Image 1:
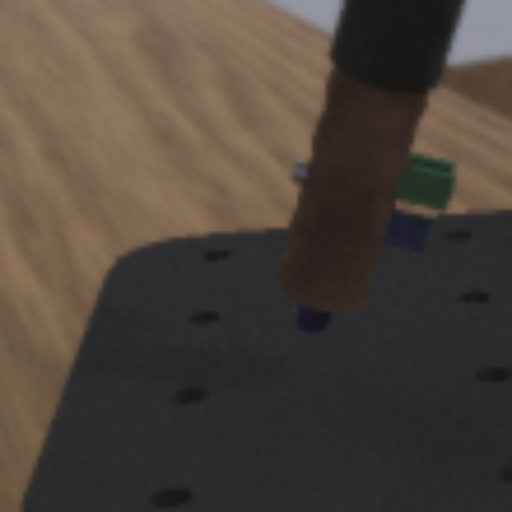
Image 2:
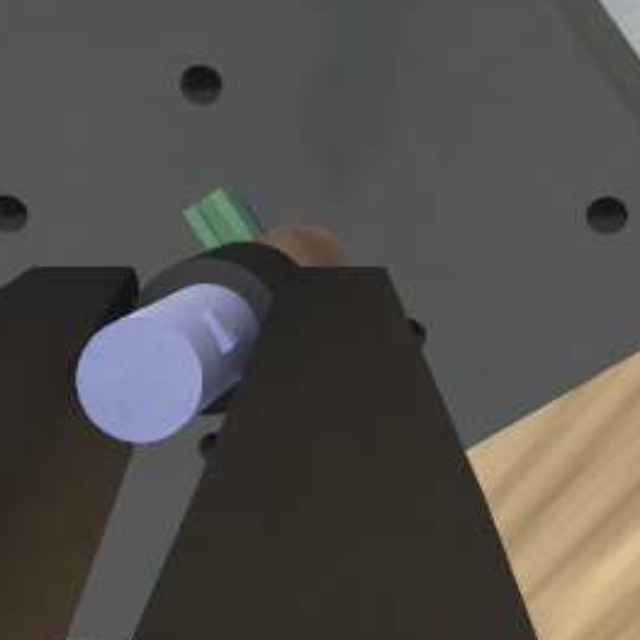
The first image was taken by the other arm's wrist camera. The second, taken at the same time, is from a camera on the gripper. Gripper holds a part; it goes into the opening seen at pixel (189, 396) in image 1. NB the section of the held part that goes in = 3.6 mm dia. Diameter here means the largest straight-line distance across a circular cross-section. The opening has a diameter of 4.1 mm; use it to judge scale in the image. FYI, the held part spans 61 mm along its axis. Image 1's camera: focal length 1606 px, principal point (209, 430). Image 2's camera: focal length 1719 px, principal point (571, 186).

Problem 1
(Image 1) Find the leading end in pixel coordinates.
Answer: (310, 324)

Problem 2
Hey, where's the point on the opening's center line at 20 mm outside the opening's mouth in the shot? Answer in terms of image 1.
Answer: (168, 218)

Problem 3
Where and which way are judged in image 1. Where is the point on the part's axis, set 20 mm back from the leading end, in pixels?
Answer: (358, 157)

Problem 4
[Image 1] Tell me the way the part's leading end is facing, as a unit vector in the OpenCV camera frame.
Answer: [-0.20, 0.78, 0.59]

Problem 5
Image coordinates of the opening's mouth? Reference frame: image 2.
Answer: (406, 336)

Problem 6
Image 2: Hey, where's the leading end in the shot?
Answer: (307, 271)

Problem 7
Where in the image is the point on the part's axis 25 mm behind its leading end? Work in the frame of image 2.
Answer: (257, 304)

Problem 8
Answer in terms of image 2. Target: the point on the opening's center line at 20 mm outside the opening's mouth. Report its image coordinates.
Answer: (386, 445)

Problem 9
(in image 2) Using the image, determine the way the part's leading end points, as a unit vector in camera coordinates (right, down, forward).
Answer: [0.01, -0.05, 1.00]

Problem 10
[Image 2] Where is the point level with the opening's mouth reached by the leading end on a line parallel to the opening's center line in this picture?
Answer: (317, 239)

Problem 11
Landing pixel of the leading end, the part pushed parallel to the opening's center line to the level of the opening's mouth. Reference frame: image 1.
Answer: (315, 384)

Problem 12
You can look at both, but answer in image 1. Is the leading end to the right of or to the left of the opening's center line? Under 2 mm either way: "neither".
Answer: Right

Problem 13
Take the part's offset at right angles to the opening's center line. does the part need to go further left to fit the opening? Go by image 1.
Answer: yes

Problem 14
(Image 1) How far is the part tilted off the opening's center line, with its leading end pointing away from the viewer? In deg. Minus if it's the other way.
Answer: 13

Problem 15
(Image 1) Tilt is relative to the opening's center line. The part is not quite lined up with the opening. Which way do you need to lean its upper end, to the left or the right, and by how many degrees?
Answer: To the left, 17°

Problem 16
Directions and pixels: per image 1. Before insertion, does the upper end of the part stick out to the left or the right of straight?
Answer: right

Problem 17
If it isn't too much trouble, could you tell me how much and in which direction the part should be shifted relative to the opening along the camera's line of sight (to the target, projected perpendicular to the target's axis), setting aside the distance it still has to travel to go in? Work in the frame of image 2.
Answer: 8.5 mm away from the camera

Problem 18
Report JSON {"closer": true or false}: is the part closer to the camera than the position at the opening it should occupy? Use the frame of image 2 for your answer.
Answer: {"closer": true}
